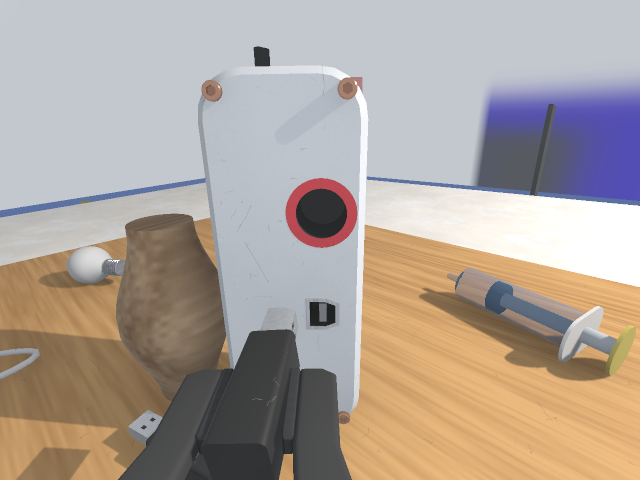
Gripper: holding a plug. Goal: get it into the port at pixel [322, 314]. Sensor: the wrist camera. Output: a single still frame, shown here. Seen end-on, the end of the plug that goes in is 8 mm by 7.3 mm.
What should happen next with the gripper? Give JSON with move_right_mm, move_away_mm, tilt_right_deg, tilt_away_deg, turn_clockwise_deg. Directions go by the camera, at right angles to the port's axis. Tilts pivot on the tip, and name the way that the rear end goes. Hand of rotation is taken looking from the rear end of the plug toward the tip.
{"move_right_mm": 11.0, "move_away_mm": 3.4, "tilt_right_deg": 2, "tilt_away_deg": -3, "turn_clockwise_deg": 6}
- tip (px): (284, 319)
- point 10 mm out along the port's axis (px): (321, 333)
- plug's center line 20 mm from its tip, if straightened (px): (271, 371)
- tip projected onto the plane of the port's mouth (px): (288, 300)
